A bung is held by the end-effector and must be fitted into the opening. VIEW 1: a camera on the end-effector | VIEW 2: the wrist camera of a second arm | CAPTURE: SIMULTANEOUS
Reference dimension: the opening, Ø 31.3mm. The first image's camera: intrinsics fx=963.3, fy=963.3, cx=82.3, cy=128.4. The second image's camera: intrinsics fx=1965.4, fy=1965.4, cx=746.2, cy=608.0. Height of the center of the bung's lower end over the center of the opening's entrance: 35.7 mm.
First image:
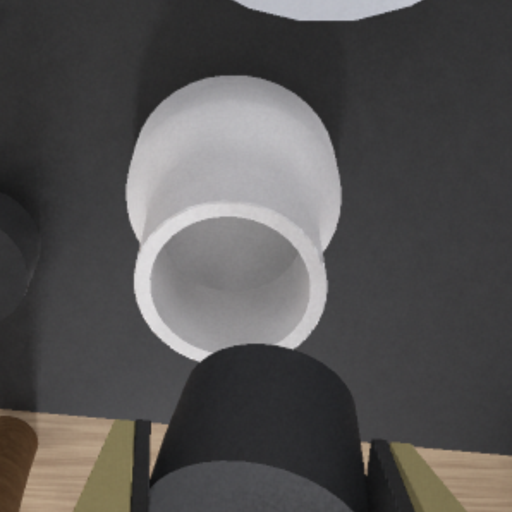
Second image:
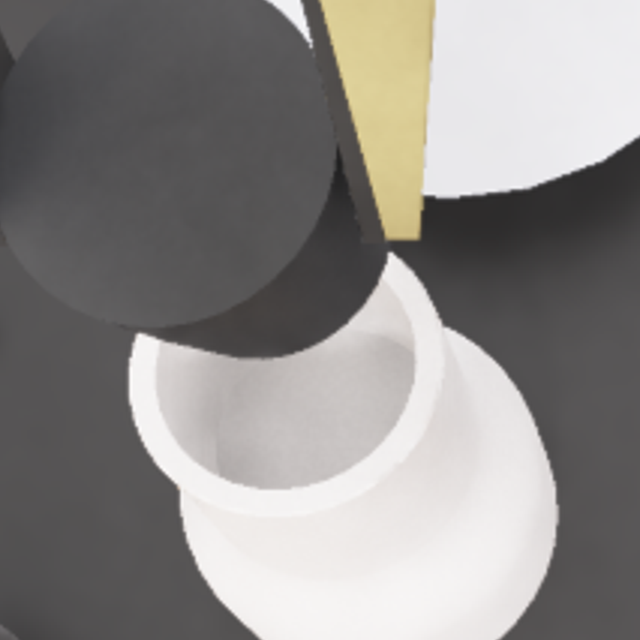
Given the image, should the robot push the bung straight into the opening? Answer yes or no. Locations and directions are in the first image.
No. Tilt the bung's tail end 6.3° right and 10.1° to the near side, pivoting on its leading end. Move the bung 7 mm left and 1 mm to the near side. Then slide it straight in.
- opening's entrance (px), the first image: [229, 287]
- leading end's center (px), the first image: [268, 406]
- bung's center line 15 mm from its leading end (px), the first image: [259, 482]
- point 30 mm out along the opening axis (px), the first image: [226, 379]
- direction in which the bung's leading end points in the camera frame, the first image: [0.25, -0.52, 0.82]
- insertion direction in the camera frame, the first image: [0.16, -0.36, 0.92]
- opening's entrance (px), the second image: [285, 365]
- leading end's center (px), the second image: [262, 226]
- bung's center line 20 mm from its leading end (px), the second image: [182, 164]
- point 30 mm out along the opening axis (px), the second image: [211, 252]
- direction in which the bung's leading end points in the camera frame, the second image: [0.12, 0.09, 0.99]
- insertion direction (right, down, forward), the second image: [0.03, 0.27, 0.96]
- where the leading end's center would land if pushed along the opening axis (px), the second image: [343, 364]
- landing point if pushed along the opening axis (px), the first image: [264, 292]

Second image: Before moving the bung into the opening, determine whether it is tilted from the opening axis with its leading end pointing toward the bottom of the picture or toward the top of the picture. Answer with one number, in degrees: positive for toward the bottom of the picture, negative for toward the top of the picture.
-10.7

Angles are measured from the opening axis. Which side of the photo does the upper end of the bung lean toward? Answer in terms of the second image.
The left.

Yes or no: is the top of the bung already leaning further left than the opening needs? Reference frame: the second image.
yes
